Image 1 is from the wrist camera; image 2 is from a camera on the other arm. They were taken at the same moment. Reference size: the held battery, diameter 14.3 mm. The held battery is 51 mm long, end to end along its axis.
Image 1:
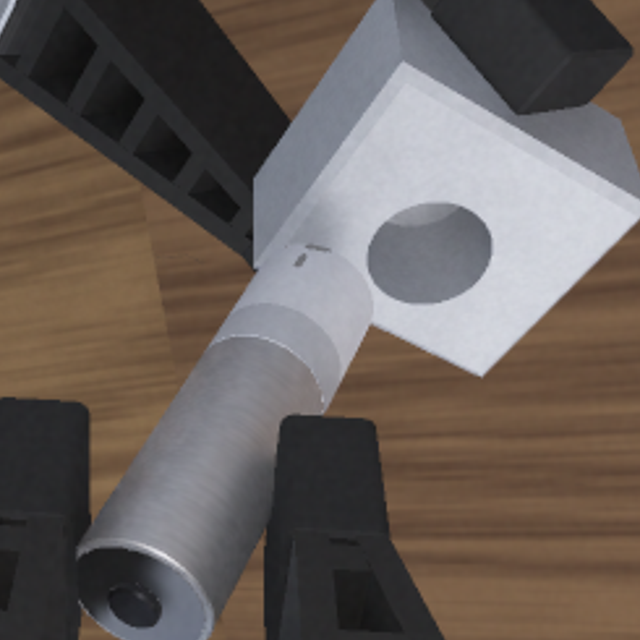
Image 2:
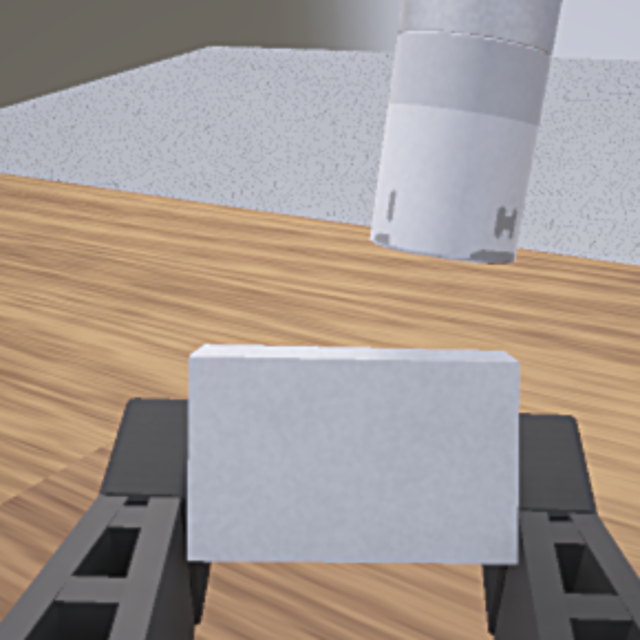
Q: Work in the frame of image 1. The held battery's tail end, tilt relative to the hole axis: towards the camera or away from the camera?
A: towards
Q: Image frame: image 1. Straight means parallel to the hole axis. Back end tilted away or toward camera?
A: toward
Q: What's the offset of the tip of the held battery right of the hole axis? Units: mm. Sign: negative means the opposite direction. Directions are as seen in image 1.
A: -13.8
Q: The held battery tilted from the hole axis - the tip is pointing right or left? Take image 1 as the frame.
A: right
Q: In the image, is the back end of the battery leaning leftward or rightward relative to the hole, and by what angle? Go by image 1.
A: Leftward, 19°
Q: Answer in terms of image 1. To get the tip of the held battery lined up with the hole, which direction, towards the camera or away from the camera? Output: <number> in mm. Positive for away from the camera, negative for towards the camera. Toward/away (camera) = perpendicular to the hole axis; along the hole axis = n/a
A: 3.7
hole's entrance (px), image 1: [429, 255]
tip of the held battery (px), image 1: [314, 297]
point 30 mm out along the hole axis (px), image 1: [455, 429]
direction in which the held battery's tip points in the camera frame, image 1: [0.38, -0.67, 0.64]
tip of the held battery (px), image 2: [441, 254]
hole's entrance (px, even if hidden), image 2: [372, 373]
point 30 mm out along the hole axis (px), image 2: [375, 102]
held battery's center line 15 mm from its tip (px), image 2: [467, 89]
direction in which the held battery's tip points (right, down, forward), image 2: [-0.14, 0.93, 0.33]
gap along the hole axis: 9.9 mm
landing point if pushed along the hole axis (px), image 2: [440, 354]
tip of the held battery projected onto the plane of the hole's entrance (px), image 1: [312, 246]
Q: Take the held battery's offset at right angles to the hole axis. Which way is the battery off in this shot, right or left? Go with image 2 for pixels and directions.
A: It's off to the right.
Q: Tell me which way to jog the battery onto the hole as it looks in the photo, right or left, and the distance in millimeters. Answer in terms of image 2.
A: Left, 7.0 millimeters
